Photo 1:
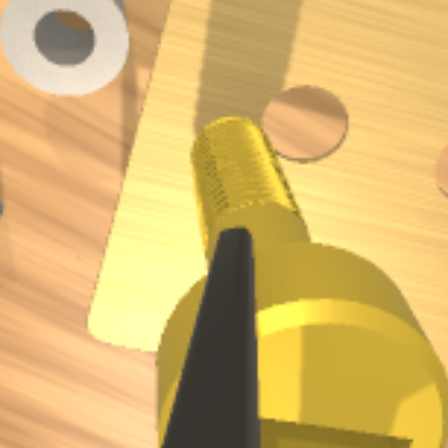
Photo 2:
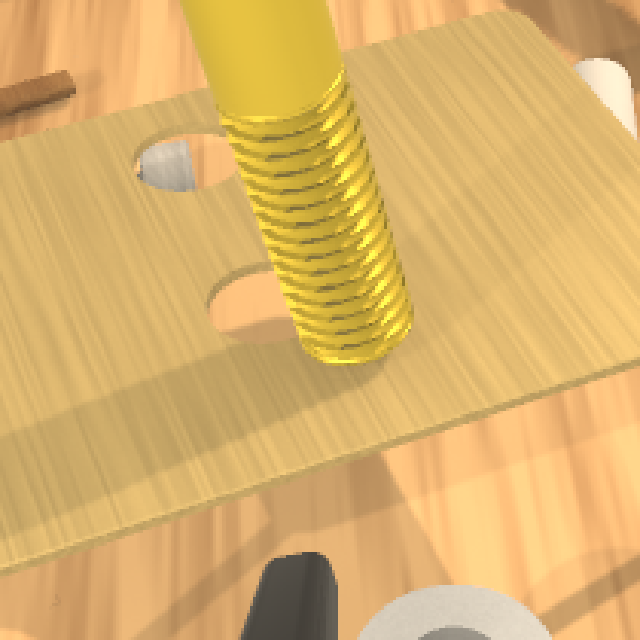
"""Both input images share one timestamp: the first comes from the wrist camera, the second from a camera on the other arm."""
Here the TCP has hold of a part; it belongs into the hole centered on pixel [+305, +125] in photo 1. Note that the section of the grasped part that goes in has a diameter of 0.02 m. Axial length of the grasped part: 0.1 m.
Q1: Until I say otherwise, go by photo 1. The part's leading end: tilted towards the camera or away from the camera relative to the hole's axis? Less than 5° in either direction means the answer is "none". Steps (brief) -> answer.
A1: If it were straight, the part would be seen about 29° from end-on
It's seen about 22° from end-on
Its rear end leans 29 - 22 = 7° towards the camera, so its leading end points away from the camera
So: Away

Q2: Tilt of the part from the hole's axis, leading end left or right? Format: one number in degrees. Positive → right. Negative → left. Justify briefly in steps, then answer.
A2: Leading end at (231, 153)
50 mm back along its center line: (258, 252)
If it were straight, that would be at (232, 285)
The difference has a component of 29.6 px right
At about 5.47 px/mm, that's 29.6 / 5.47 = 5.4 mm
Its rear end leans asin(5.4 / 50) = 6° that way, so its leading end points left
So: -6

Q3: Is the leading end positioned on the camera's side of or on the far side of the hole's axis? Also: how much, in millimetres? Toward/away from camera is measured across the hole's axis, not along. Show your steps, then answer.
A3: Photo 1: leading end at (231, 153), hole at (305, 125)
Photo 2: leading end at (357, 326), hole at (267, 301)
Let g be the gap along the axis, d the offset away from photo 1's camera, and s the offset to the right in photo 1
s ≈ -18.2 mm
In photo 1 it looks 3.5 mm out along the axis: 0.46 g + 0.88 d + 0.09 s = 3.5
In photo 2 it looks -5.9 mm out along the axis: 0.75 g + 0.38 d + 0.54 s = -5.9
Solving: g = 3.1 mm, d = 4.2 mm
So: Far side, 4.2 mm

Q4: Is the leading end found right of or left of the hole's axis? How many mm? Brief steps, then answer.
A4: Leading end at (231, 153), hole at (305, 125)
Gap along the axis ≈ 2.9 mm
Pushed straight in, it lands at (231, 148)
Its miss has a component of 75.6 px left
Scale that way ≈ 4.16 px/mm
Offset = 75.6 / 4.16 = 18.2 mm
So: Left, 18.2 mm

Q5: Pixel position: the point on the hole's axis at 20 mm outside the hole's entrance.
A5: (312, 166)

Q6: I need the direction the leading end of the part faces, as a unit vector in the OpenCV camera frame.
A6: [-0.15, -0.31, 0.94]

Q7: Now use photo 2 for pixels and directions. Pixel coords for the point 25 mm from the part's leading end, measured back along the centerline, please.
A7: (320, 209)

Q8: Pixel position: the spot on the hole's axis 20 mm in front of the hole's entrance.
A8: (254, 208)

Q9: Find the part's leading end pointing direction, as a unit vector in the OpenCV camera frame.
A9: [0.20, 0.67, 0.72]

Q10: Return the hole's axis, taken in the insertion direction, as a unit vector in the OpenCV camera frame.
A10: [0.04, 0.69, 0.72]

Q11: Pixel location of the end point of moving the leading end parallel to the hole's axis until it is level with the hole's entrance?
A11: (358, 339)
